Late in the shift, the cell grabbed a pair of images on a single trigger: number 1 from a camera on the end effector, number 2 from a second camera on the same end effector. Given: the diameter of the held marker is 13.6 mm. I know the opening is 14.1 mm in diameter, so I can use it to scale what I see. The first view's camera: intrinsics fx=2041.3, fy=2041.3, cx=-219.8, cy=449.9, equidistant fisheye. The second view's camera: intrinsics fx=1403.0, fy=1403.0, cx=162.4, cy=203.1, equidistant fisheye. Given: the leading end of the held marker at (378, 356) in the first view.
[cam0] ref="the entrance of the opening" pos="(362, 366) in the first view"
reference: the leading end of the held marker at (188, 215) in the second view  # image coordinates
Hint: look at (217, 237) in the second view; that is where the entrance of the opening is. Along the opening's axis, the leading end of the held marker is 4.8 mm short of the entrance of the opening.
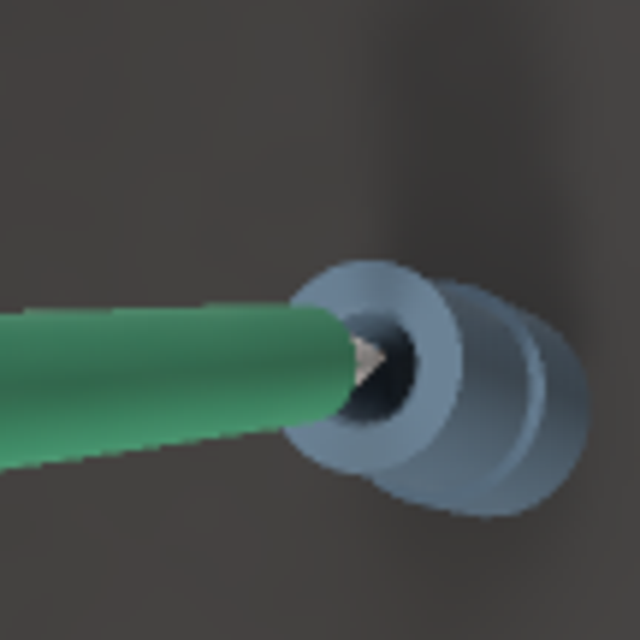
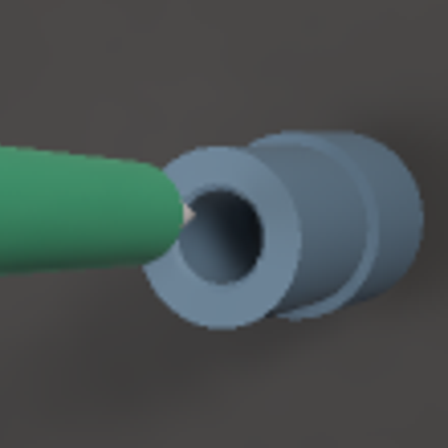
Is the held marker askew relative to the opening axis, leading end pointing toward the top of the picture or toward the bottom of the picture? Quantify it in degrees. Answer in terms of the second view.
Down, 2°

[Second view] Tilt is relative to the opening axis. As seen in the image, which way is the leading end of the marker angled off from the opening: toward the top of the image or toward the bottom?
bottom

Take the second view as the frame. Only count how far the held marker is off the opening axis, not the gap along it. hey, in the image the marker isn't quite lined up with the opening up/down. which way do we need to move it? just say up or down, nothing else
down

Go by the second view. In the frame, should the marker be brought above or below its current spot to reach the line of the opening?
Below

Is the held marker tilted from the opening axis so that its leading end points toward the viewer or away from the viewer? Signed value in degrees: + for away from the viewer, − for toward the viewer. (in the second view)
10

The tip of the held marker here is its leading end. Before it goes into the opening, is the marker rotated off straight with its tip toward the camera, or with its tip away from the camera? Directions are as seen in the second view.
It's rotated with its tip away from the camera.
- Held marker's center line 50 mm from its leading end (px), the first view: (189, 373)
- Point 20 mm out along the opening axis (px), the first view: (297, 342)
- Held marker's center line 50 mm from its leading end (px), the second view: (46, 212)
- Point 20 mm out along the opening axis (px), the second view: (150, 248)
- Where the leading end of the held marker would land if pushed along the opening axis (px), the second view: (204, 213)
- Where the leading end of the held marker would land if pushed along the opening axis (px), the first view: (393, 362)

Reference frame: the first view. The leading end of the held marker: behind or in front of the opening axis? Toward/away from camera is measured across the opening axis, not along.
In front
